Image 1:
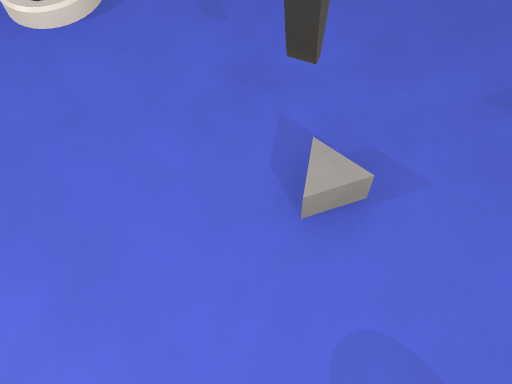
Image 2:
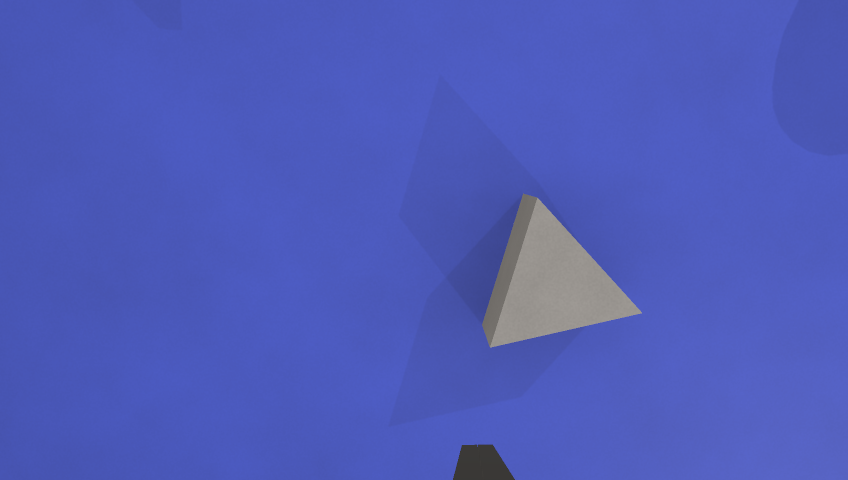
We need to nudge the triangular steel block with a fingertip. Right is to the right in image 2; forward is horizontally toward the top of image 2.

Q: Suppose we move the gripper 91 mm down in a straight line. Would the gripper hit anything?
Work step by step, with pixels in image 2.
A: Path of the gripper's tip: (476, 479) to (457, 355)
Height above the table: 82 mm to -8 mm
After 83 mm, a finger hits the table at (463, 381).
Answer: Yes
